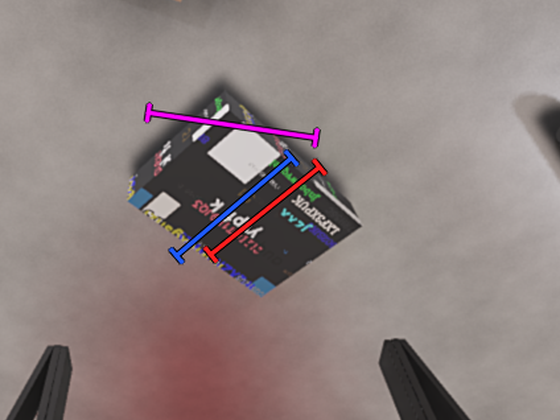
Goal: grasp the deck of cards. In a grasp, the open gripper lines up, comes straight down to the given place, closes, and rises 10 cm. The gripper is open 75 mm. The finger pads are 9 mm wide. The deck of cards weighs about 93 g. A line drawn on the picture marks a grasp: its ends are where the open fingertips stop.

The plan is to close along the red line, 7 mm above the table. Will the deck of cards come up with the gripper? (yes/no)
yes
